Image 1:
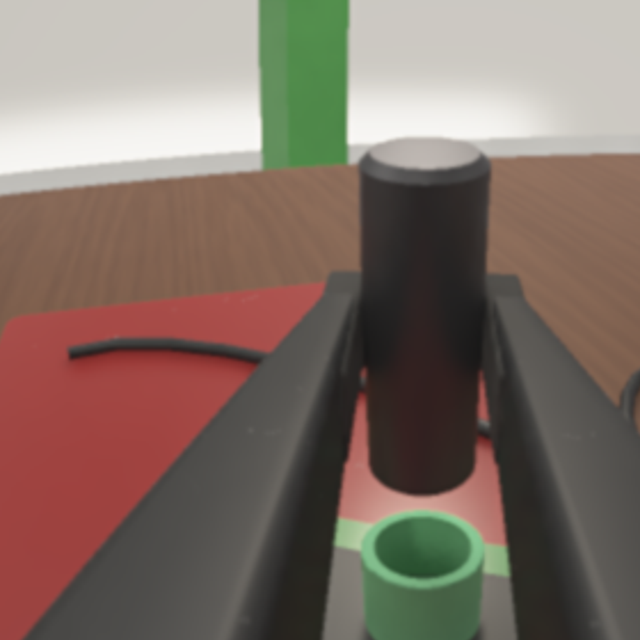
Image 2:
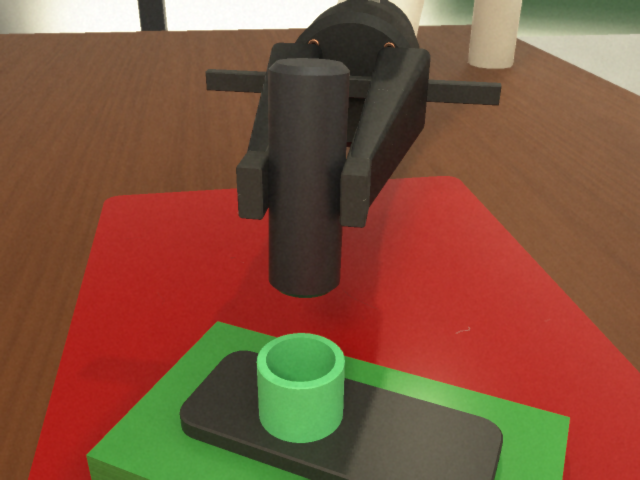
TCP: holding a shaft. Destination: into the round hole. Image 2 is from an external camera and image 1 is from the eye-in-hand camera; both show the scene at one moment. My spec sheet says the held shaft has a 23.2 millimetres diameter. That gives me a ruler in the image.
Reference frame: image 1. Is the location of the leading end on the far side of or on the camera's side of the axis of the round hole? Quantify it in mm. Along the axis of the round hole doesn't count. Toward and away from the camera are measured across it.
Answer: camera's side, 5 mm
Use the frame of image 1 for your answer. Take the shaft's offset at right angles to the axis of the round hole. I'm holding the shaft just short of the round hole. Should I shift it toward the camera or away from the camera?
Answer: I should shift it away from the camera.
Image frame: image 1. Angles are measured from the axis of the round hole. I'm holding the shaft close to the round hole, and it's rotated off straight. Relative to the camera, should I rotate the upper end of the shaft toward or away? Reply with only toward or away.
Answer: away
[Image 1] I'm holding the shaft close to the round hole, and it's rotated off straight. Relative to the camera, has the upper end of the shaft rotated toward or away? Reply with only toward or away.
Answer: toward
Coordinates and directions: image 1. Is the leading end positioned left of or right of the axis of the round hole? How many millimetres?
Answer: 0 mm
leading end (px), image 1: [422, 467]
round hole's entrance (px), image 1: [422, 546]
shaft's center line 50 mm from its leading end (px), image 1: [423, 256]
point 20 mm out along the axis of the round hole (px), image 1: [423, 479]
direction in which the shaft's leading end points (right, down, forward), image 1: [-0.03, 0.88, 0.47]
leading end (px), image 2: [304, 284]
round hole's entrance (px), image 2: [300, 358]
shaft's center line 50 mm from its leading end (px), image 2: [307, 132]
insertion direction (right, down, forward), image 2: [-0.01, 0.88, 0.47]
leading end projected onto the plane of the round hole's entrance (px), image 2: [304, 350]
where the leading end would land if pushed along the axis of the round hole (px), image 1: [421, 559]
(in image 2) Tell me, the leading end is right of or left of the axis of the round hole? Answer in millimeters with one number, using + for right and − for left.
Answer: 1
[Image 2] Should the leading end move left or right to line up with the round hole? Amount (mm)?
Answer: left, 1 mm
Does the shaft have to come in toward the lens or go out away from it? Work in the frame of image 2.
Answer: in
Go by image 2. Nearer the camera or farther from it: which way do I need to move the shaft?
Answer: Nearer the camera.
